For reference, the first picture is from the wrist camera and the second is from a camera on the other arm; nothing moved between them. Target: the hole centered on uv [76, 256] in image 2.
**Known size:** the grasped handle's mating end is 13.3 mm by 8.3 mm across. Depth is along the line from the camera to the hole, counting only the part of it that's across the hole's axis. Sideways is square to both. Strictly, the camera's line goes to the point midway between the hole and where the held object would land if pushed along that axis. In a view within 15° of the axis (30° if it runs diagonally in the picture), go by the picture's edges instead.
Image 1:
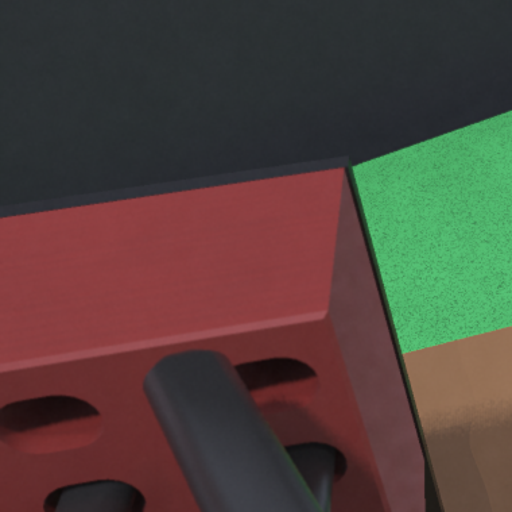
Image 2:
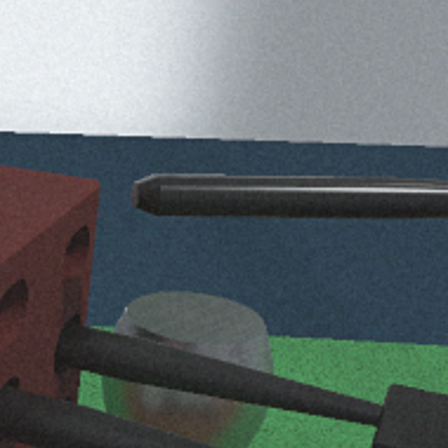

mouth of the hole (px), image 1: (268, 386)
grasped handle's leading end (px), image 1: (181, 364)
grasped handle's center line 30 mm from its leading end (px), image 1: (239, 470)
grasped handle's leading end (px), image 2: (134, 194)
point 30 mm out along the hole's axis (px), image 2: (211, 282)
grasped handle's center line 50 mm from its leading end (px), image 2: (383, 198)
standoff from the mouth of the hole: 13.4 mm
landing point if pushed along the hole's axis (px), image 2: (73, 185)
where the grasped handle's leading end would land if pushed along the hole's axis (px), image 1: (195, 314)
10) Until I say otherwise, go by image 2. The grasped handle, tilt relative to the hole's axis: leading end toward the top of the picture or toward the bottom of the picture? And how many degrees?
down, 9.2°
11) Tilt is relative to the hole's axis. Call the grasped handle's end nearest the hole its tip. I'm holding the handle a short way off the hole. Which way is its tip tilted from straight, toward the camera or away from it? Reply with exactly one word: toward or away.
toward
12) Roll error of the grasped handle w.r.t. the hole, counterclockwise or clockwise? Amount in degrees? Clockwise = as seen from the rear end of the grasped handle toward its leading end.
clockwise, 12.3°
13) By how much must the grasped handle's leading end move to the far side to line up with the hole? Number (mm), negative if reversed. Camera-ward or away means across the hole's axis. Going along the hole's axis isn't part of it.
13.0
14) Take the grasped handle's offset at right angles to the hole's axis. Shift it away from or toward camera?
Away
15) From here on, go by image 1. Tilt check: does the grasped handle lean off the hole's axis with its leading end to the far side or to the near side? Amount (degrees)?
far side, 12.7°
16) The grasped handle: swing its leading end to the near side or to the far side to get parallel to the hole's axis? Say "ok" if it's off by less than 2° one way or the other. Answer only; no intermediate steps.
near side
